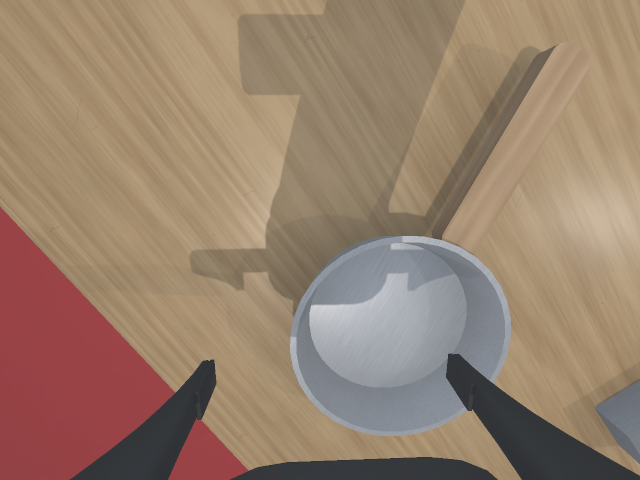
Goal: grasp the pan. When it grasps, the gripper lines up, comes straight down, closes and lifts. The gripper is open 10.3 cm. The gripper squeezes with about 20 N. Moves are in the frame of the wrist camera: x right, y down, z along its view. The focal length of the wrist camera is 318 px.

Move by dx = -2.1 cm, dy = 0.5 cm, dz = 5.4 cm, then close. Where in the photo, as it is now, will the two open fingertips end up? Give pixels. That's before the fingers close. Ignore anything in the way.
(210, 342) and (378, 338)

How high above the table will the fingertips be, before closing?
2.0 cm

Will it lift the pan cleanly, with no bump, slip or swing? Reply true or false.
false
